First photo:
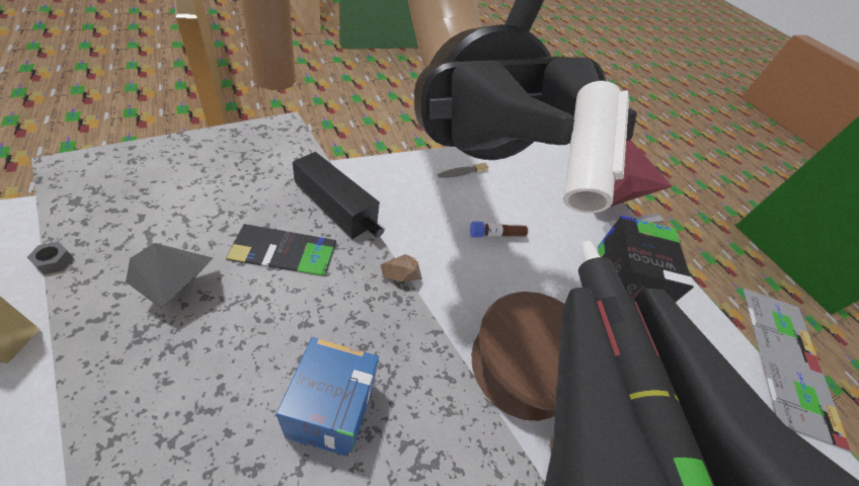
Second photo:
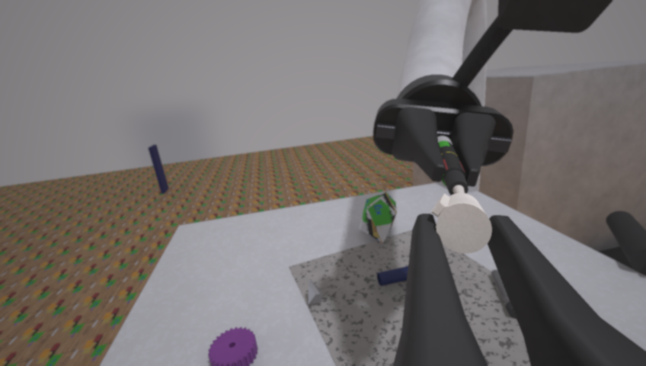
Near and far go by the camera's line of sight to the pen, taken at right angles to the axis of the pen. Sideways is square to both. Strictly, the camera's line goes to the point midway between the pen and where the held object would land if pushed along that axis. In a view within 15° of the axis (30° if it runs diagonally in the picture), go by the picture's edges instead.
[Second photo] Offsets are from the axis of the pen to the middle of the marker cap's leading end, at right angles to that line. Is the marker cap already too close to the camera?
Yes
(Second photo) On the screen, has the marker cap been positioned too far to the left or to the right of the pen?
It has been positioned too far to the left.
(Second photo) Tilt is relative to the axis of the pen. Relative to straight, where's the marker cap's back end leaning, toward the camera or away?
It's leaning toward the camera.
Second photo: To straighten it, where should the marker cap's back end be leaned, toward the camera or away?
It should be leaned away from the camera.
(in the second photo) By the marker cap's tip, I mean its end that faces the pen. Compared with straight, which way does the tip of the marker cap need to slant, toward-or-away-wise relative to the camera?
Toward the camera
